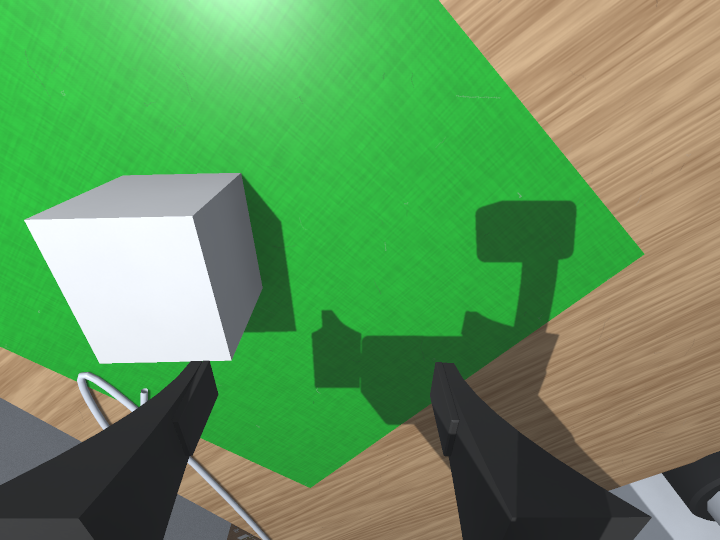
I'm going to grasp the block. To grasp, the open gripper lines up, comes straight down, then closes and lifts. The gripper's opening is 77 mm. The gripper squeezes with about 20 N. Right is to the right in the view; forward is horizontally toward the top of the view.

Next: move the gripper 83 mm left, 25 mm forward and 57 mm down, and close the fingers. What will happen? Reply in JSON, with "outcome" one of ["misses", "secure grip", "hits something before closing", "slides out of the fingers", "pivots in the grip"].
{"outcome": "secure grip"}

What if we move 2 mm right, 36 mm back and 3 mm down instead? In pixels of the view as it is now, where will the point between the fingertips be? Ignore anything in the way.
(334, 434)

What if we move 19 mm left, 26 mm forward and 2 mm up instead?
(257, 323)

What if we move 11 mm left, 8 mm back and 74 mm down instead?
(316, 286)

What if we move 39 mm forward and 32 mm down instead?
(325, 239)

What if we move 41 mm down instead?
(331, 309)

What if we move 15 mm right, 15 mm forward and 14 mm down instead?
(365, 319)

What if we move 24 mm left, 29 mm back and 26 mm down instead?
(279, 381)

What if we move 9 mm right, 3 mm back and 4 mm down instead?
(349, 374)
